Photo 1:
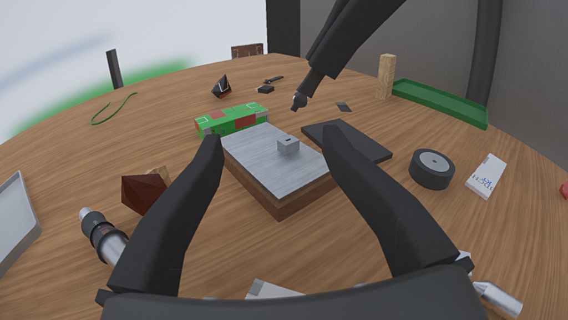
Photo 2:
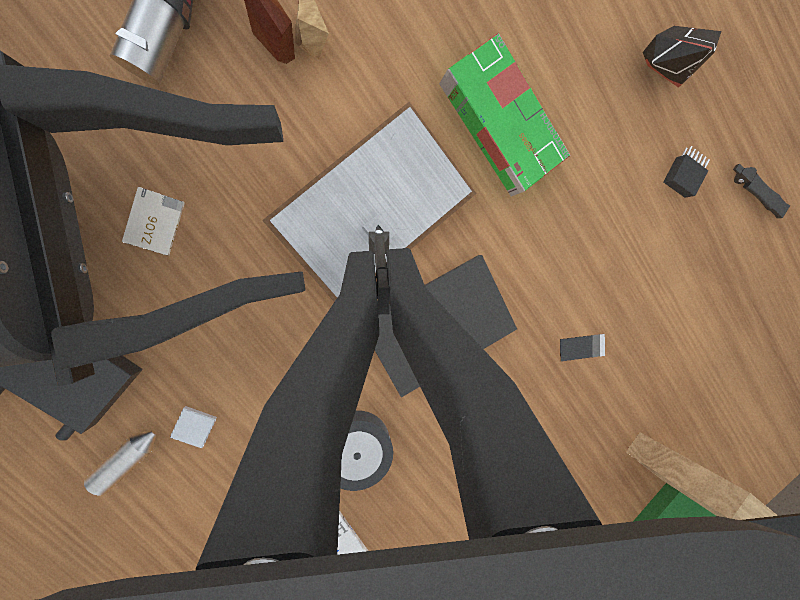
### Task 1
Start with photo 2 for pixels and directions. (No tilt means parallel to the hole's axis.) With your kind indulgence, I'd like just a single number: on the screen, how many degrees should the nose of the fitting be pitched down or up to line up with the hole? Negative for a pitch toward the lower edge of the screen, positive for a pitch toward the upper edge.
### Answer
-29°
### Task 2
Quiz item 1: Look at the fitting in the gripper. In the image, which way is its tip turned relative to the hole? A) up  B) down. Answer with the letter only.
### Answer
A
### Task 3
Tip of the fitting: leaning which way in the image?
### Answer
Right
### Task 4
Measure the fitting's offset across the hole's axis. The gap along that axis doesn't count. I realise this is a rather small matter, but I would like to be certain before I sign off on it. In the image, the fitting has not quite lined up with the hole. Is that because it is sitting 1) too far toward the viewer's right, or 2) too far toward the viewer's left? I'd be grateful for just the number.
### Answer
2
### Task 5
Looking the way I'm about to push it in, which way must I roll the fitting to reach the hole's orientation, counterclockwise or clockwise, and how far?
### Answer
Counterclockwise, 38°.
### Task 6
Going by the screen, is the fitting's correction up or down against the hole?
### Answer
The correction is up on the screen.
